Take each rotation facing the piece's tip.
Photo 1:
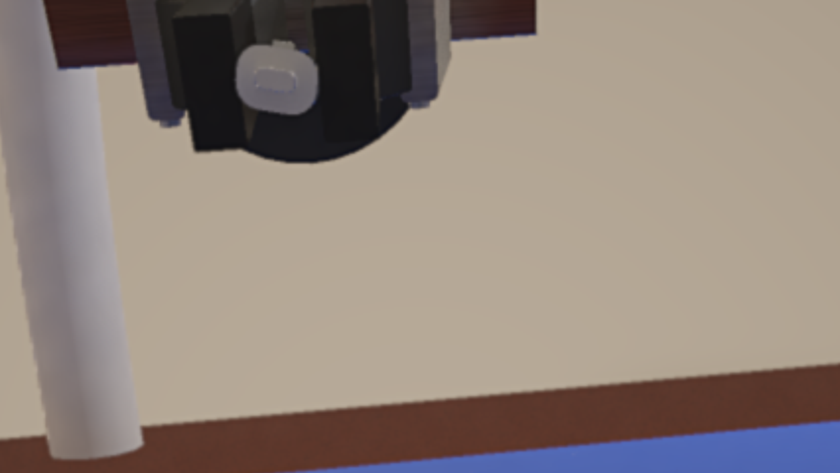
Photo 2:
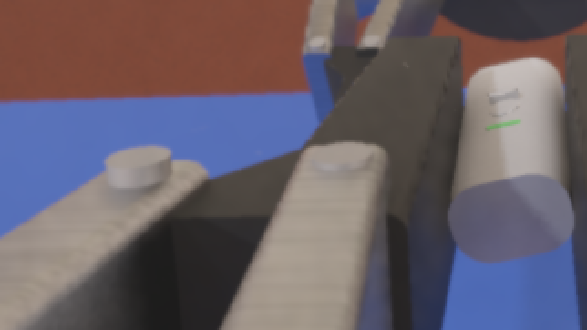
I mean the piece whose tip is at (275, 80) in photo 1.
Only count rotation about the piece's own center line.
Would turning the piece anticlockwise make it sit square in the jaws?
Yes
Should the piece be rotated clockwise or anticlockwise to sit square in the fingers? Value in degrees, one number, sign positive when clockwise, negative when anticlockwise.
-13
